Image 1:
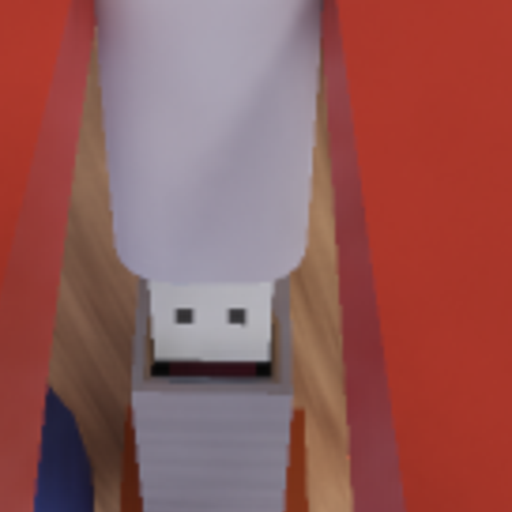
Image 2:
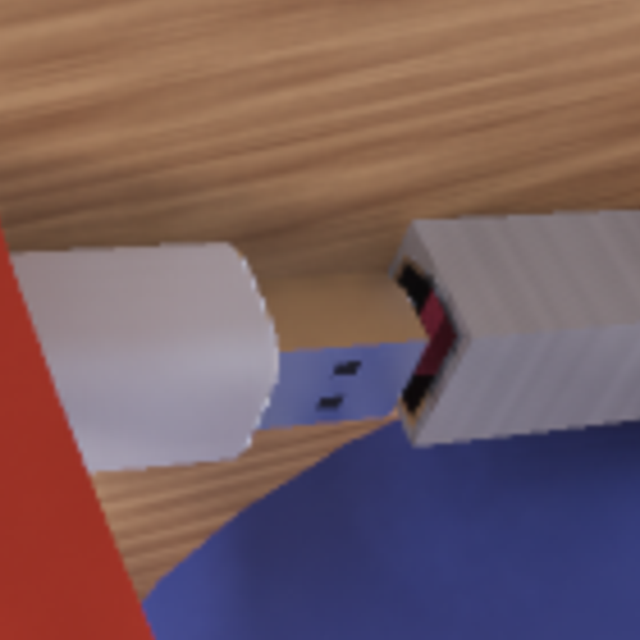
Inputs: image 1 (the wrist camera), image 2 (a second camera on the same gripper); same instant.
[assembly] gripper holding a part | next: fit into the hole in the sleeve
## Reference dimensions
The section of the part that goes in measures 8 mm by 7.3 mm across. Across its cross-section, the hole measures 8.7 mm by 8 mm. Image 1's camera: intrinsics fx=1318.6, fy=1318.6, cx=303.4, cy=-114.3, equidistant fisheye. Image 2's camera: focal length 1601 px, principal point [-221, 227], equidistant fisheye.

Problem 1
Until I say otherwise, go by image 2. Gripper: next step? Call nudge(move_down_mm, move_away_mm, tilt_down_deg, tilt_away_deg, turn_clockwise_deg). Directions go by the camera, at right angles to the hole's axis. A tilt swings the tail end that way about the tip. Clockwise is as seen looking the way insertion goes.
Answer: nudge(-0.1, 0.1, 0, 0, 0)

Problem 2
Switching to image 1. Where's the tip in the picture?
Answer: [212, 320]

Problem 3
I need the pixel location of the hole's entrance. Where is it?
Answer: [213, 332]

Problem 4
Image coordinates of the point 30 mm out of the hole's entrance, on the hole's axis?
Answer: [212, 32]

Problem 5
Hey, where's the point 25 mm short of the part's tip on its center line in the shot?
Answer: [210, 74]

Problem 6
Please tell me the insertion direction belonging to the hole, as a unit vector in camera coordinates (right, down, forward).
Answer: [-0.05, 0.81, 0.59]

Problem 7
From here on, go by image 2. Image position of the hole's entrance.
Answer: [413, 334]

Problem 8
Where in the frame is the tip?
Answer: [392, 338]

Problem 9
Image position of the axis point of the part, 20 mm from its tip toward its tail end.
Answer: [122, 358]

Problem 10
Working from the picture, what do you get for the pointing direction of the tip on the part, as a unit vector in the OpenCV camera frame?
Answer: [0.99, -0.04, 0.13]

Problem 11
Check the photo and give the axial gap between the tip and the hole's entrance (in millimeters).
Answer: 1.7 mm

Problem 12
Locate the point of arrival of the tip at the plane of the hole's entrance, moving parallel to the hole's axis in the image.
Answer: [414, 336]

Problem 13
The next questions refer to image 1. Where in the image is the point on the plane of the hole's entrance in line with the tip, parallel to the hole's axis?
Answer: [212, 334]
